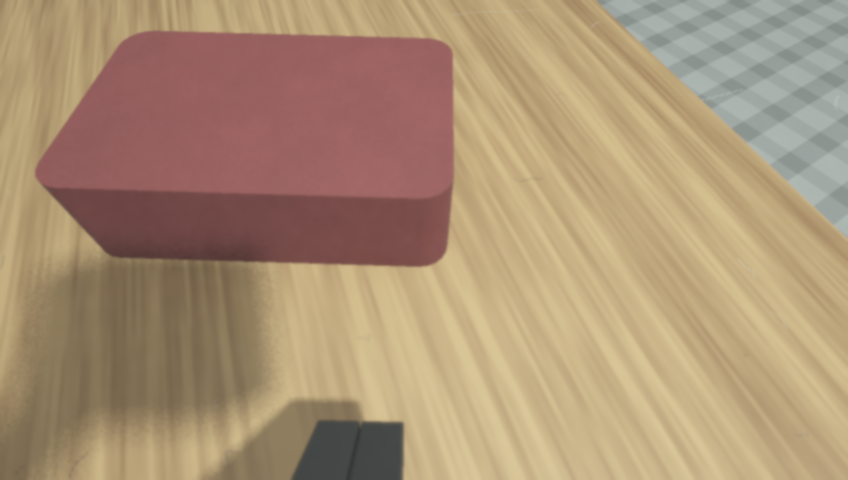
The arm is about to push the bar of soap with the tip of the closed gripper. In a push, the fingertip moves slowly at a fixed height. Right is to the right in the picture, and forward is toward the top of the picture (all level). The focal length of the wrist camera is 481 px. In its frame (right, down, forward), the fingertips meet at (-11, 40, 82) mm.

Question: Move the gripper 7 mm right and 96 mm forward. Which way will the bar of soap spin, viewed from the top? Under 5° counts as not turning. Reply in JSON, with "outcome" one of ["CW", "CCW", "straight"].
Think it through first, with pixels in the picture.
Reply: The push goes from (360, 473) to (409, 106).
In the picture, it goes mostly up.
The center of mass is at (280, 142). Projected to the push's height, it's at (279, 138).
The push's line passes right of the center of mass.
Pushing up, right of the center of mass, turns it counterclockwise.
Answer: {"outcome": "CCW"}

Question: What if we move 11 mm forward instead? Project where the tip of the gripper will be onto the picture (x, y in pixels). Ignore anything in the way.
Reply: (365, 407)

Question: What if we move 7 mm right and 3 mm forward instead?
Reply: (400, 454)
